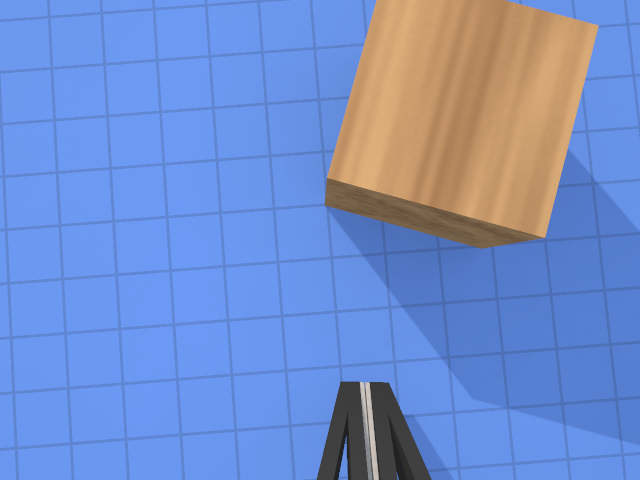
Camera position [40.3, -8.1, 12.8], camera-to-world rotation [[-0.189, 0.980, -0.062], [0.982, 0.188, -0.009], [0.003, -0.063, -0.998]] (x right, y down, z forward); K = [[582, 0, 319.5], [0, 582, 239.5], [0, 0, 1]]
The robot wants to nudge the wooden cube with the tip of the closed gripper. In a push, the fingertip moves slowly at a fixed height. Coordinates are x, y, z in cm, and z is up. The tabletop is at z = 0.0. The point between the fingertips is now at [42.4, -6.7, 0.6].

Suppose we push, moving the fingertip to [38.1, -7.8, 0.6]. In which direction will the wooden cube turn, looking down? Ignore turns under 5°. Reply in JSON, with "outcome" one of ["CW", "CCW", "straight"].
{"outcome": "CW"}
